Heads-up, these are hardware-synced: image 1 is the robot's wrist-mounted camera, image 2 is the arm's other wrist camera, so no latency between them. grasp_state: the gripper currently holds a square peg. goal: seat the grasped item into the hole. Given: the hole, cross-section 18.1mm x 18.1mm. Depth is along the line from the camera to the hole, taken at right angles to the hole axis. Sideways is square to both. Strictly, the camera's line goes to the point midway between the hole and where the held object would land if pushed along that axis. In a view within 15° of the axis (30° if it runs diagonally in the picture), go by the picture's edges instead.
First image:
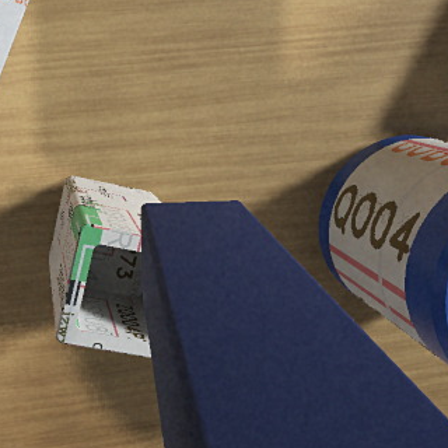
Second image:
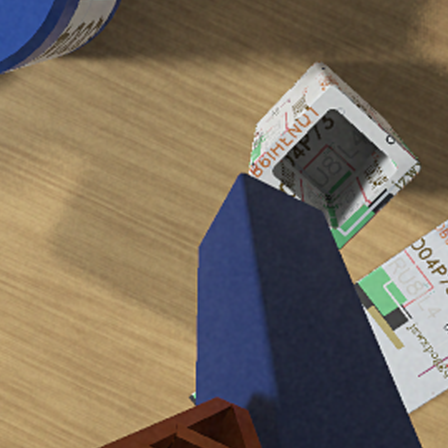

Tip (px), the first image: (192, 251)
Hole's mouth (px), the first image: (129, 294)
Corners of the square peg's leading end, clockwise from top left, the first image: (140, 203), (242, 200), (242, 298), (142, 301)
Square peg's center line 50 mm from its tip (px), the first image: (246, 374)
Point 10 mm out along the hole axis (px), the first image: (136, 312)
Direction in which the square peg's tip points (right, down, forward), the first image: [-0.02, -0.18, 0.98]
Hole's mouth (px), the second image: (334, 169)
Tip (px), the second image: (260, 232)
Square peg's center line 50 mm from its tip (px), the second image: (286, 371)
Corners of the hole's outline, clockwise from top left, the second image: (332, 105), (400, 167), (335, 231), (269, 171)
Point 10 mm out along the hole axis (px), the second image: (337, 180)
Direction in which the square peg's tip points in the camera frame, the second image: [0.03, -0.25, 0.97]
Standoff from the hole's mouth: 19 mm
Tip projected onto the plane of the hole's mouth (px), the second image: (262, 207)
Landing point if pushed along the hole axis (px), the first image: (171, 225)
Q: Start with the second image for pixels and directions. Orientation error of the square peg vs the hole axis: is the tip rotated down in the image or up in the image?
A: Up
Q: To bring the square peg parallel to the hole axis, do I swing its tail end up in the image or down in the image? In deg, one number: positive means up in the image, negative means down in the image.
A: +4
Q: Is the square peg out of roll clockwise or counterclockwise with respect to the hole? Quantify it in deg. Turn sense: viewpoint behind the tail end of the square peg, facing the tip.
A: Counterclockwise, 14°
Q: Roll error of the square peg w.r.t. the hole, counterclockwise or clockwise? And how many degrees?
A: Counterclockwise, 14°
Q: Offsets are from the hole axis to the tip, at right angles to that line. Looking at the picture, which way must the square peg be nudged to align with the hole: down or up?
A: Up
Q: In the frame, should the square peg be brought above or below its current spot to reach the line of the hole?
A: Above
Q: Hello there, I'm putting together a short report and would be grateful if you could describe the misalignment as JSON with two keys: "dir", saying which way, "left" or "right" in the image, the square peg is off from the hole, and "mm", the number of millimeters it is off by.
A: {"dir": "left", "mm": 14}
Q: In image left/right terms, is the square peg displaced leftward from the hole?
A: Yes
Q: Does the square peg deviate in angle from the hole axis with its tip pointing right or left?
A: Left
